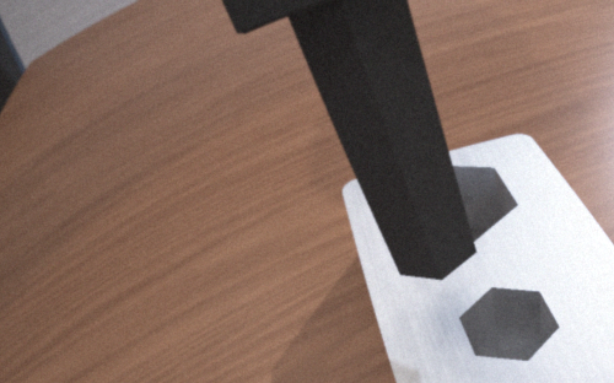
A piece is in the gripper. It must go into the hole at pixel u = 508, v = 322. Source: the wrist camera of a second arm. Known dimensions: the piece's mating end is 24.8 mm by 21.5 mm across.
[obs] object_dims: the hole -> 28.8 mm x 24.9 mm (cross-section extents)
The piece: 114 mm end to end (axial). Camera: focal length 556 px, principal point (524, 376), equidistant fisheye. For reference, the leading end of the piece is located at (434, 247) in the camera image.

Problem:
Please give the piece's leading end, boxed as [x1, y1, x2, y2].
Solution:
[395, 219, 476, 279]

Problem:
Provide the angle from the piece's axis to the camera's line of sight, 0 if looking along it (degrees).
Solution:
46

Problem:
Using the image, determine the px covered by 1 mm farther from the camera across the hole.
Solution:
2.8

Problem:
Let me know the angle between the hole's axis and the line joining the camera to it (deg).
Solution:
38

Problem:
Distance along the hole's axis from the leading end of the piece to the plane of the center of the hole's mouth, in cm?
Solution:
1.79 cm

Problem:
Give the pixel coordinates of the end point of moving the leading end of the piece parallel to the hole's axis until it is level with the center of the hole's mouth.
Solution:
(443, 290)

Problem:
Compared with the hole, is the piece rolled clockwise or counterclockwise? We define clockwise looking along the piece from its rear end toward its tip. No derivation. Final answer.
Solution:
clockwise

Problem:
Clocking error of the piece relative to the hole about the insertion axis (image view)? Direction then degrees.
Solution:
CW 7 deg

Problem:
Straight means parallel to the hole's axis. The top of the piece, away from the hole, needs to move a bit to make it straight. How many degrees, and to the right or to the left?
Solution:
6° to the right

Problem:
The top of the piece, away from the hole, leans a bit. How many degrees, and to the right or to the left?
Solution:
6° to the left

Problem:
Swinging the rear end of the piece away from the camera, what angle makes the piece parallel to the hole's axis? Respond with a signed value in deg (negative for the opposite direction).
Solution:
2

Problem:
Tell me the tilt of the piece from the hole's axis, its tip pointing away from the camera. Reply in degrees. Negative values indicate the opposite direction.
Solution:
2

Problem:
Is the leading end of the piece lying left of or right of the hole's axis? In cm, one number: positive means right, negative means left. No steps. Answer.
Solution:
-1.71

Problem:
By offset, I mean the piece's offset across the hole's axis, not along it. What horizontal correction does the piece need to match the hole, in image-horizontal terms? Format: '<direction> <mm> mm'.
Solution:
right 17.1 mm

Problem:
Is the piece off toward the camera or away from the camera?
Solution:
away from the camera

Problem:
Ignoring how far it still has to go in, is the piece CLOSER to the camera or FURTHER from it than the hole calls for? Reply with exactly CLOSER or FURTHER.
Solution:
FURTHER
